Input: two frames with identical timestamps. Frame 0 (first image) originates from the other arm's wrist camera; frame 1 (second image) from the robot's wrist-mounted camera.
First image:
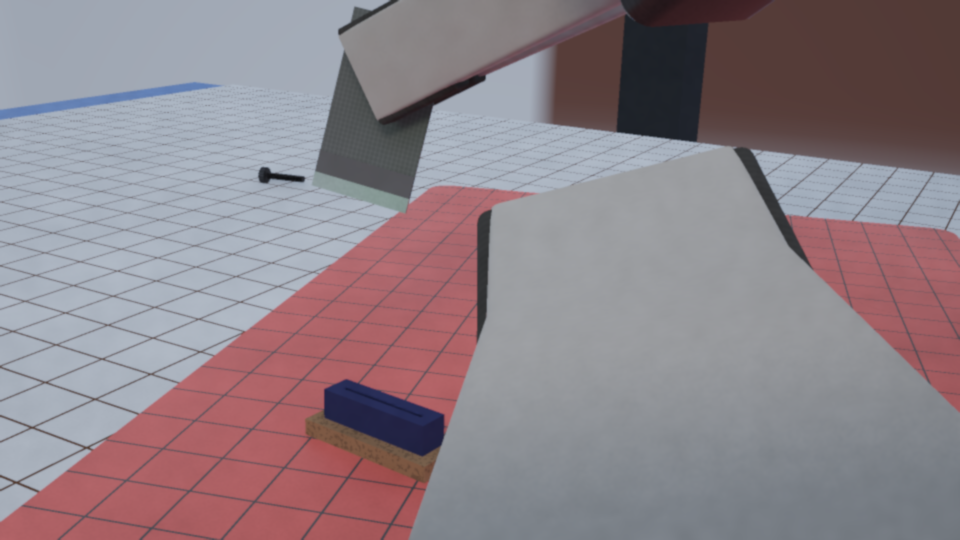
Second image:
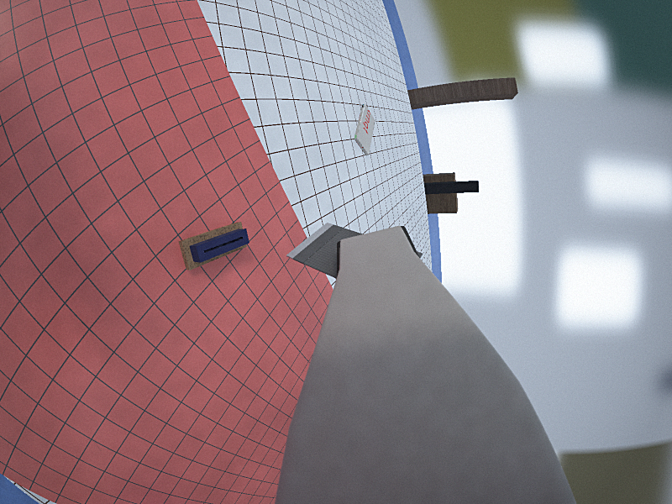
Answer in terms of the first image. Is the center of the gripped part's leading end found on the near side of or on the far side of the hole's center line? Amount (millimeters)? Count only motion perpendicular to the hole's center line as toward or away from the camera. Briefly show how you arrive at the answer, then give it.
The first image: tip at [358, 199], hole at [382, 401]
The second image: tip at [308, 238], hole at [224, 244]
Let g be the gap along the axis, d the offset away from the first image's camera, and s the offset to the right in the first image
s ≈ -6.7 mm
In the first image it looks 54.3 mm out along the axis: 0.9 g + 0.43 d + 0.01 s = 54.3
In the second image it looks -3.4 mm across the axis (down is positive): 0.5 d + 0.86 s = -3.4
Solving: g = 58.2 mm, d = 4.7 mm
=> 4.7 mm to the far side

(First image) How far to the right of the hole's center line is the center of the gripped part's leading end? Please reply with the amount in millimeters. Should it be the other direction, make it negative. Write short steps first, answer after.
Tip at [358, 199], hole at [382, 401]
Gap along the axis ≈ 58.0 mm
Pushed straight in, it lands at [359, 394]
Its miss has a component of 23.4 px left
Scale that way ≈ 3.51 px/mm
Offset = 23.4 / 3.51 = 6.7 mm
=> -6.7

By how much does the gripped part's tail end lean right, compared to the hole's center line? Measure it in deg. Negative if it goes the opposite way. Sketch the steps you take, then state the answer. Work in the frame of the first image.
Tip at [358, 199]
20 mm back along its center line: [376, 127]
If it were straight, that would be at [357, 125]
The difference has a component of 18.1 px right
At about 3.78 px/mm, that's 18.1 / 3.78 = 4.8 mm
Its tail end leans asin(4.8 / 20) = 14° that way, so its tip points left
=> +14

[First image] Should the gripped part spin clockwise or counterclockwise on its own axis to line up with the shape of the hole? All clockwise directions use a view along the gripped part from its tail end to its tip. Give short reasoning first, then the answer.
Across its tip, its midline runs from [313, 185] to [404, 213]
Matched to the hole, that would run from [322, 186] to [396, 212]
So it's rolled about 17° counterclockwise
=> clockwise

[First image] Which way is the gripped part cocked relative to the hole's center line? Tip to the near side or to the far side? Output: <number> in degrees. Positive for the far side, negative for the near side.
-8

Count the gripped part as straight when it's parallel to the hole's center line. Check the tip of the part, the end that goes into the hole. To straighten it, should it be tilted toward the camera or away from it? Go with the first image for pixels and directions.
Away from it
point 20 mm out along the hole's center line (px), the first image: [382, 336]
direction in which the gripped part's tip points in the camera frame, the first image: [-0.26, 0.96, 0.15]
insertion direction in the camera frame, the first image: [-0.03, 0.95, 0.31]
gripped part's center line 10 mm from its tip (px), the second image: [324, 244]
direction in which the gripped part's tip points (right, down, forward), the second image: [-0.80, -0.30, 0.53]
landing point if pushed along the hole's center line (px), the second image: [234, 238]

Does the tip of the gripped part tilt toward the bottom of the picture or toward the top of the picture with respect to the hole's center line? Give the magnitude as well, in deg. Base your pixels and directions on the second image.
16° up

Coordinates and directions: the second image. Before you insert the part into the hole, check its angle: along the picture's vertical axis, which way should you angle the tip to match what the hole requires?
Down
